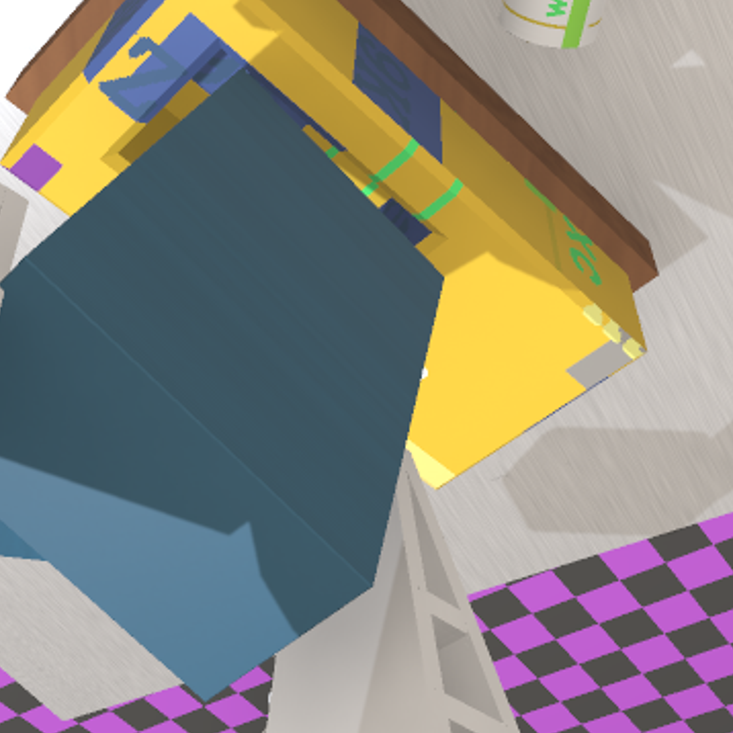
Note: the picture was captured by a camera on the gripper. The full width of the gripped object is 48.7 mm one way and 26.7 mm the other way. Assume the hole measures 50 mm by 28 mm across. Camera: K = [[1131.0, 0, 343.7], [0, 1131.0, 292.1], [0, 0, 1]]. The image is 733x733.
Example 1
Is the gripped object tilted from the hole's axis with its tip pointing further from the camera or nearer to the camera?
Further
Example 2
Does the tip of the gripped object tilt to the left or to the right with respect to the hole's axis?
Right
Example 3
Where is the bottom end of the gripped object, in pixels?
(291, 223)
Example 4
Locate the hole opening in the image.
(276, 199)
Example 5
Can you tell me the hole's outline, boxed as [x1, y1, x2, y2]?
[115, 53, 432, 323]
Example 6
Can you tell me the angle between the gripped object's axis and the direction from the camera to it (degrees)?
23.8°
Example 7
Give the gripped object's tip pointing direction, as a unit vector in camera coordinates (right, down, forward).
[0.17, -0.40, 0.90]
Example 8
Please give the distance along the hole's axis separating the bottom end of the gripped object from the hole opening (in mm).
6.8 mm
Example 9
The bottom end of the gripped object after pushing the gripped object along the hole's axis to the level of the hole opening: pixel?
(294, 202)
